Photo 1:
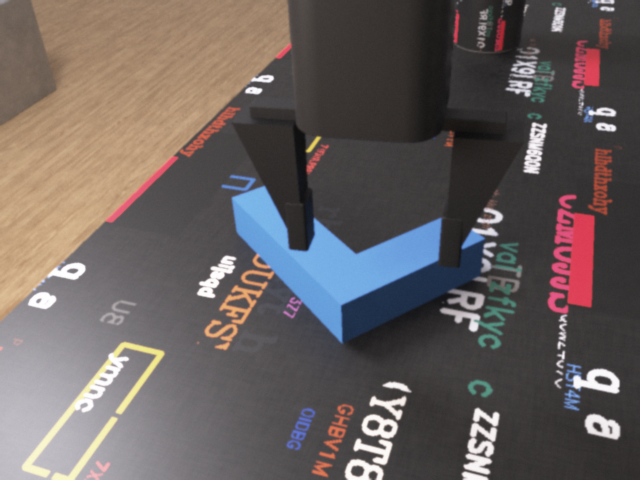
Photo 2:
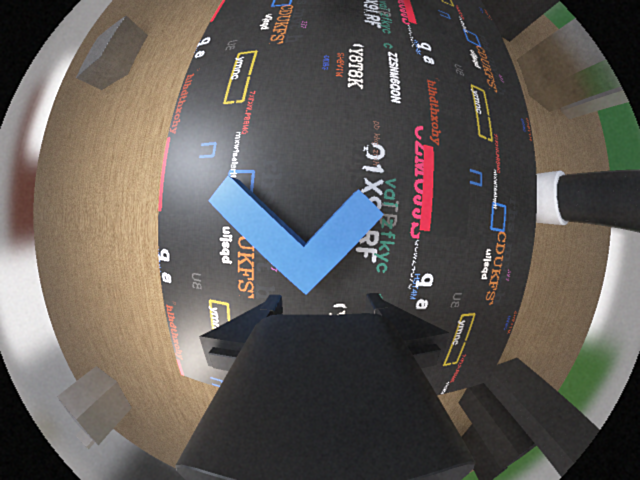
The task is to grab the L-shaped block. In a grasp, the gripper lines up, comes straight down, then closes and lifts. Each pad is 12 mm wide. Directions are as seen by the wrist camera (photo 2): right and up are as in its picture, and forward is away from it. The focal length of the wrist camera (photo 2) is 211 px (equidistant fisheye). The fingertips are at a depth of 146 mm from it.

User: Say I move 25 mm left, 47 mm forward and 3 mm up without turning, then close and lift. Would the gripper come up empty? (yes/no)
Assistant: yes

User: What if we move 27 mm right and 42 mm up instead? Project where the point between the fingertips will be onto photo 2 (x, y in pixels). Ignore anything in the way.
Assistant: [362, 245]
